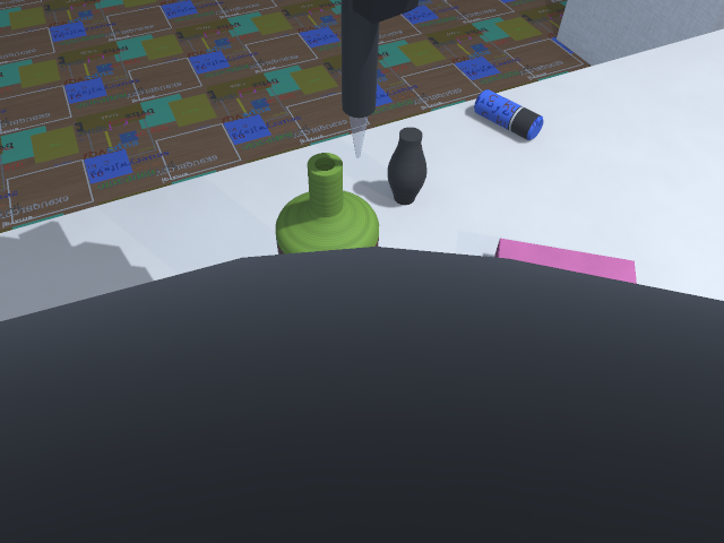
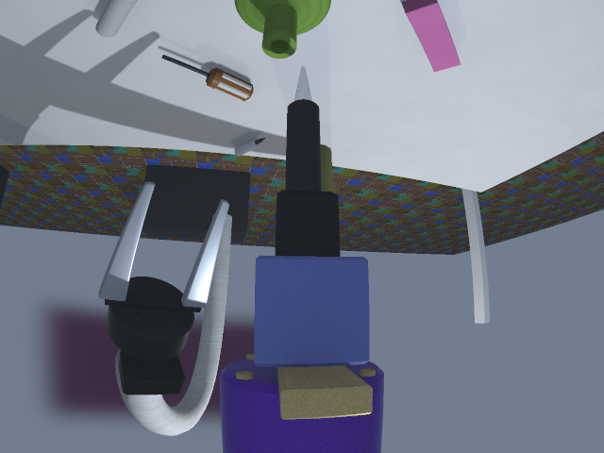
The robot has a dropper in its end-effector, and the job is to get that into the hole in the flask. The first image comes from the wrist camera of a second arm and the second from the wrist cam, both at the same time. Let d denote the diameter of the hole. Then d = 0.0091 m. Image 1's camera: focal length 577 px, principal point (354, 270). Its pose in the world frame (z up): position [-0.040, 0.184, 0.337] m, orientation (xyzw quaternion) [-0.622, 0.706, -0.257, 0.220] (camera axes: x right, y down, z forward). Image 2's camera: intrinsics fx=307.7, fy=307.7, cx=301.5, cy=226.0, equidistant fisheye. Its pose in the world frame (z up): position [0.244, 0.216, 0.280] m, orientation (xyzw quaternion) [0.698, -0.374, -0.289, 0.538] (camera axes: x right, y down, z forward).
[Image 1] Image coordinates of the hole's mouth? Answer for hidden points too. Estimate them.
(324, 164)

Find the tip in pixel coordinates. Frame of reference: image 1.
(357, 156)

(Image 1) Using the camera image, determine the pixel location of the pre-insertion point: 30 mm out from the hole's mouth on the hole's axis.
(322, 105)

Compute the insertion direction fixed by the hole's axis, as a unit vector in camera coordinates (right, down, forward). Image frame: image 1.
[-0.01, 0.64, 0.77]

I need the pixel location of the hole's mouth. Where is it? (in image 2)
(279, 46)

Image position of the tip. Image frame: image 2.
(303, 67)

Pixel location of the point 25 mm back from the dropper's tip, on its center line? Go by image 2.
(303, 108)

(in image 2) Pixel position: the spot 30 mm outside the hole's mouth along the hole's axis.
(276, 96)

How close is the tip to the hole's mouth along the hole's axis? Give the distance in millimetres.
4.4 mm

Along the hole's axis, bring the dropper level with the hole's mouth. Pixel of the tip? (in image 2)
(303, 61)

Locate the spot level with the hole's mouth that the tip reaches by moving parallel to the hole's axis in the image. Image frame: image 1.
(357, 164)

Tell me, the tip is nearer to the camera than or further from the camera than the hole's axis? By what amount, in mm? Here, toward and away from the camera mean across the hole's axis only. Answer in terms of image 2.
9.2 mm further

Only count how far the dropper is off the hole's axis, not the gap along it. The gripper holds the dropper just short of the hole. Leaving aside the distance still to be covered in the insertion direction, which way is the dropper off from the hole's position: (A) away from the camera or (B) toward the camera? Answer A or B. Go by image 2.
A

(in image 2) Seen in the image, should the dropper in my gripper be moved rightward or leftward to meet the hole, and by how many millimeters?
Leftward, 11.2 mm

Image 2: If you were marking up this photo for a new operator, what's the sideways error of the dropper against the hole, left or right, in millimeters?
Right, 11.2 mm
